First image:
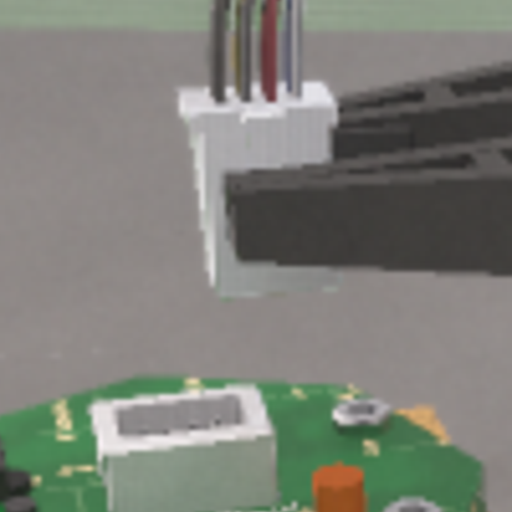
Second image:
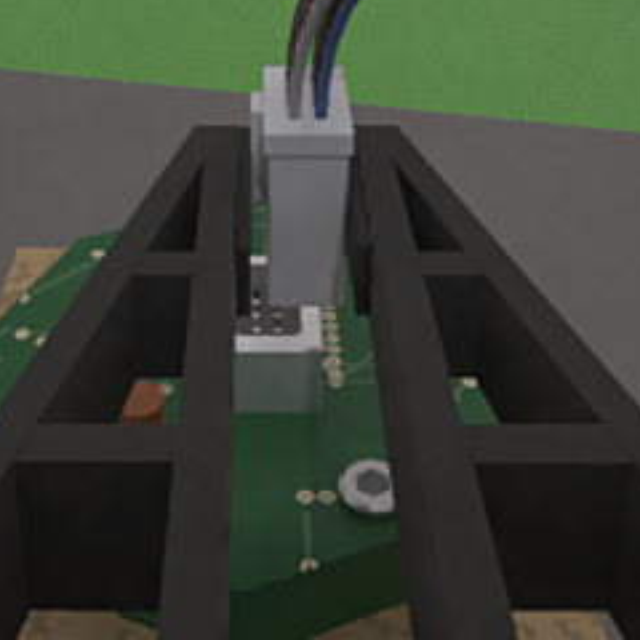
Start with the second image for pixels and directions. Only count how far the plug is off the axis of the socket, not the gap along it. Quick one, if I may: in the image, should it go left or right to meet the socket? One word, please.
left
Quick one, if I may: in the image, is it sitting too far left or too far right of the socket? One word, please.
right
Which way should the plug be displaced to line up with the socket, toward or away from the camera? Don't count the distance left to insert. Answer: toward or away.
away
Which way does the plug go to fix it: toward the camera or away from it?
Away from the camera, 12 mm.
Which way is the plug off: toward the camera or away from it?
Toward the camera, 12 mm.
